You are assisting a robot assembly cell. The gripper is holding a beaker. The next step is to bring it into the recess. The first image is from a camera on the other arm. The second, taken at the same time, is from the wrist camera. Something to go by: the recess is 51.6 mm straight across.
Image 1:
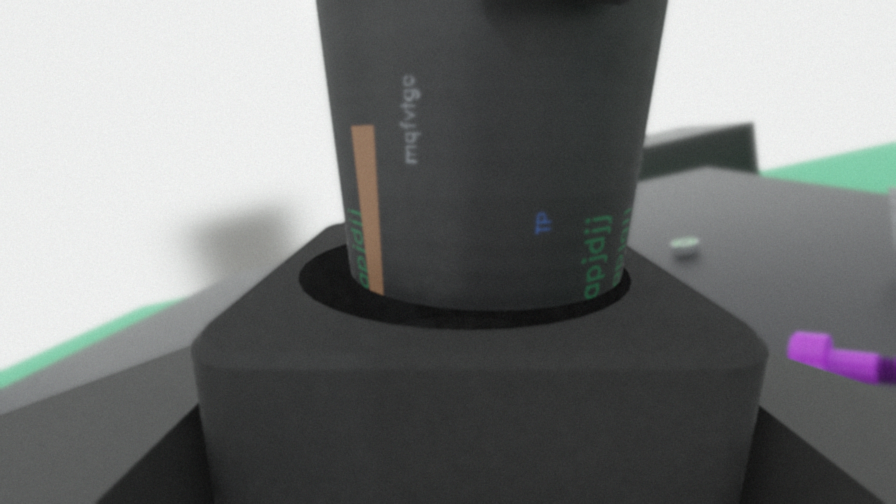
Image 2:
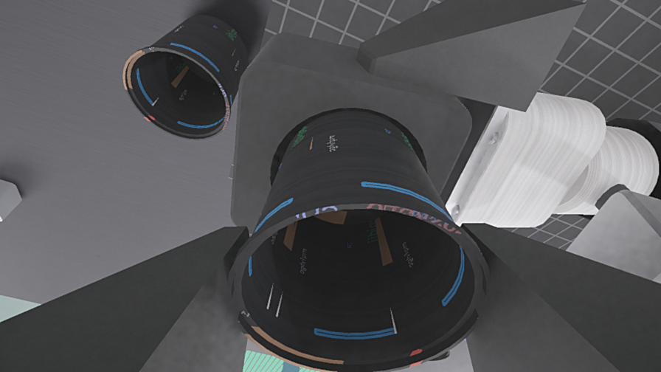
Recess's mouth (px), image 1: (462, 263)
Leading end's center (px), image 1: (483, 261)
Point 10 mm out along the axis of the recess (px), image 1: (463, 203)
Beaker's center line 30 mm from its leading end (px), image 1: (486, 66)
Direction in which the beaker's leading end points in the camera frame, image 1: [0.01, 0.97, 0.26]
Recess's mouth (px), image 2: (348, 182)
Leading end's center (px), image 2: (348, 174)
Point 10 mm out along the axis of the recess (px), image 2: (349, 200)
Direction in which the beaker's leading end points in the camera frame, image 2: [0.01, -0.56, 0.83]
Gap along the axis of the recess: 0.000 m
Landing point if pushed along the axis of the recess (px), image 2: (348, 173)
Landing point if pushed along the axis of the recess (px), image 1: (483, 262)
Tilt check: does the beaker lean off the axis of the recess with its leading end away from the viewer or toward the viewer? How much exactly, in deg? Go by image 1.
0°
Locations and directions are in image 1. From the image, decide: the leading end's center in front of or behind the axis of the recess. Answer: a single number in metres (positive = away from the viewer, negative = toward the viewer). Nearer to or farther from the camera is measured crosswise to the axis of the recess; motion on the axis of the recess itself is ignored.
0.001
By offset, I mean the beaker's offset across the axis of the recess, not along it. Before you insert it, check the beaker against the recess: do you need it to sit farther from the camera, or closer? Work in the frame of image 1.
Closer
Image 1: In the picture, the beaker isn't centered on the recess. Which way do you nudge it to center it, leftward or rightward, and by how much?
Leftward, 3 mm
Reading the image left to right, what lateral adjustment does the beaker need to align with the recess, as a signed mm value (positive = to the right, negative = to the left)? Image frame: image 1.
-3 mm
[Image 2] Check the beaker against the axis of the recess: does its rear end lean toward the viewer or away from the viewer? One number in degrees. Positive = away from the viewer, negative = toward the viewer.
0
